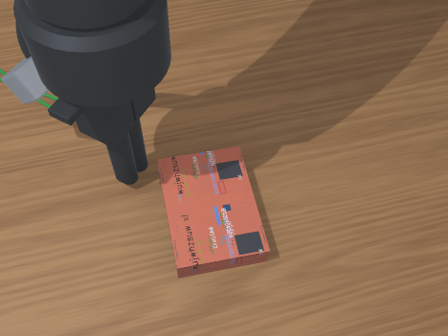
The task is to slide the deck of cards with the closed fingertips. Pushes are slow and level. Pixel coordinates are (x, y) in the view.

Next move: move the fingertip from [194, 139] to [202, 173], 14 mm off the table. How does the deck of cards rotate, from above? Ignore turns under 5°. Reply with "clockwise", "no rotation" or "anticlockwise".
no rotation
